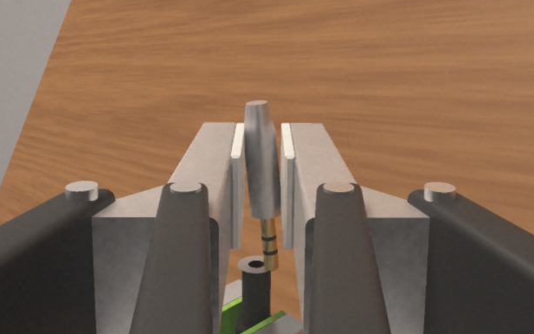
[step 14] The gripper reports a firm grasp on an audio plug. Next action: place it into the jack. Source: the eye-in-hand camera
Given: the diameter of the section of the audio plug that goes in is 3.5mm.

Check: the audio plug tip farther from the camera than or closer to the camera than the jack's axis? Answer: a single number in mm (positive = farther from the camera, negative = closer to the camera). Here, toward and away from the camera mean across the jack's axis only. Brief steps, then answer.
Leading end at x=271, y=268, jack at x=256, y=264
Gap along the axis ≈ 0.3 mm
Pushed straight in, it lands at x=271, y=269
Its miss has a component of 5.7 px closer to the camera
Scale that way ≈ 1.99 px/mm
Offset = 5.7 / 1.99 = 2.9 mm
Answer: -2.9
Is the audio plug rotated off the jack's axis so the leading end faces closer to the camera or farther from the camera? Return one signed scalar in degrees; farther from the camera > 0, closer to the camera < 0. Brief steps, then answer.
Leading end at x=271, y=268
30 mm back along its center line: x=260, y=146
If it were straight, that would be at x=273, y=146
The difference has a component of 0.3 px farther from the camera
At about 1.22 px/mm, that's 0.3 / 1.22 = 0.2 mm
Its rear end leans asin(0.2 / 30) = 0° that way
Answer: 0
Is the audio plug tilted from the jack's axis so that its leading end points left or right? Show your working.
Leading end at x=271, y=268
30 mm back along its center line: x=260, y=146
If it were straight, that would be at x=273, y=146
The difference has a component of 12.6 px left
At about 4.39 px/mm, that's 12.6 / 4.39 = 2.9 mm
Its rear end leans asin(2.9 / 30) = 6° that way, so its leading end points right
Answer: right
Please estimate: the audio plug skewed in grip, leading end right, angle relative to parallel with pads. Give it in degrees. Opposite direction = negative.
5
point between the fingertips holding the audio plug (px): x=262, y=162
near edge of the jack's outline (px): x=256, y=268
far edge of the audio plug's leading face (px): x=271, y=266
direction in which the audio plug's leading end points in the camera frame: [0.08, 0.98, 0.16]
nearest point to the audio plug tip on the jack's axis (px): x=256, y=263
